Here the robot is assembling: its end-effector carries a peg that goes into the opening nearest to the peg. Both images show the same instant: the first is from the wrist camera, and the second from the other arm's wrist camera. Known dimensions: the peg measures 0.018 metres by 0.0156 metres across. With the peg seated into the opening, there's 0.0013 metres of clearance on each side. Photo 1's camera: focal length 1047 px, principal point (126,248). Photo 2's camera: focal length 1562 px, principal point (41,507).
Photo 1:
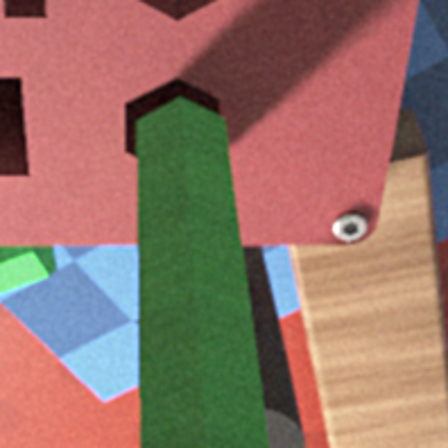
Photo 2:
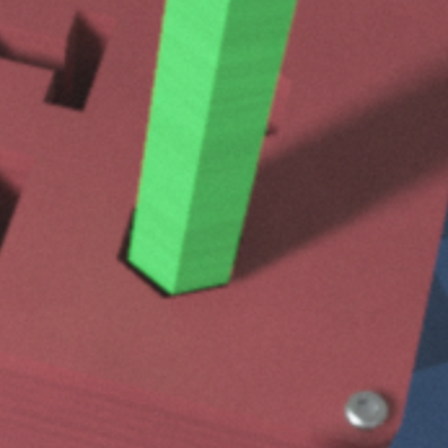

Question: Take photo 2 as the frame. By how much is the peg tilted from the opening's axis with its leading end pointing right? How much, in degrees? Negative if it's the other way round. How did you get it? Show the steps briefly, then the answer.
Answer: Leading end at (184,247)
30 mm back along its center line: (210,117)
If it were straight, that would be at (208,120)
The difference has a component of 1.7 px right
At about 7.21 px/mm, that's 1.7 / 7.21 = 0.2 mm
Its back end leans asin(0.2 / 30) = 0° that way
Answer: 0
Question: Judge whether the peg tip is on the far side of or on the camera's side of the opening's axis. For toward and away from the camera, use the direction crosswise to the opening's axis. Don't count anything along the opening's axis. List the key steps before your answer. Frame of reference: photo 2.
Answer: Photo 2: leading end at (184,247), opening at (179,246)
Photo 1: leading end at (180,141), opening at (175,128)
Let g be the gap along the axis, d the offset away from photo 2's camera, and s the offset to the right in photo 2
s ≈ 0.8 mm
In photo 2 it looks -0.1 mm out along the axis: 0.6 g + 0.8 d = -0.1
In photo 1 it looks 2.5 mm out along the axis: 0.54 g - 0.84 d - 0.03 s = 2.5
Solving: g = 2.1 mm, d = -1.7 mm
Answer: Camera's side
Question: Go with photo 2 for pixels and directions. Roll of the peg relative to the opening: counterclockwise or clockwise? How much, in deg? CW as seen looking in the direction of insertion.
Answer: Counterclockwise, 2°
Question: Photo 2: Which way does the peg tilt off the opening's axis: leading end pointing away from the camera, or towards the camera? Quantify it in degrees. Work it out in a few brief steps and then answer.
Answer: If it were straight, the peg would be seen about 37° from end-on
It's seen about 37° from end-on
Its back end leans 37 - 37 = 0°
Answer: 0°
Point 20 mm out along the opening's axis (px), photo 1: (178,194)
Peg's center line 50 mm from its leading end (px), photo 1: (194,332)
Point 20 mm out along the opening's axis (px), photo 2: (193,165)
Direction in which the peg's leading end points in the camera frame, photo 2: [-0.04, 0.46, 0.89]
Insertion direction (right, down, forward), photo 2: [-0.03, 0.45, 0.89]
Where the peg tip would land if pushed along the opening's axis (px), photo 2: (183,255)
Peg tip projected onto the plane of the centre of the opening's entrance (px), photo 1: (180,135)
